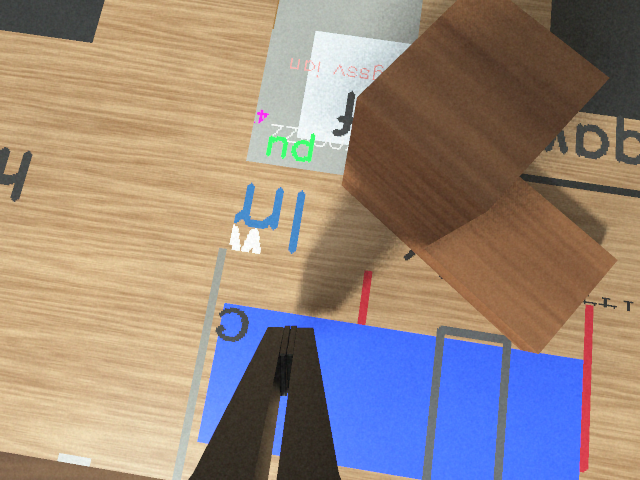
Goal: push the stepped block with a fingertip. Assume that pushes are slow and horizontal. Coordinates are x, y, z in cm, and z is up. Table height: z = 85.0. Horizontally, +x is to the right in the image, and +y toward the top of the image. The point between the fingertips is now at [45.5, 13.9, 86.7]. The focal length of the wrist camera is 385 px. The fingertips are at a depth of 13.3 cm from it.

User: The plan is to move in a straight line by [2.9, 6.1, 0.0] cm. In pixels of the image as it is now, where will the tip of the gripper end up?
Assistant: [371, 174]

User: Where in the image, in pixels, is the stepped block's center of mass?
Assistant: [456, 170]

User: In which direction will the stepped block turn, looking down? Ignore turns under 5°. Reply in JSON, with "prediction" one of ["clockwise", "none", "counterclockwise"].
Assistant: {"prediction": "clockwise"}

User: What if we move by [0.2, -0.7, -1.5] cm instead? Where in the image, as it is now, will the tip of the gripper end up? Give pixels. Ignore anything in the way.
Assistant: [299, 360]
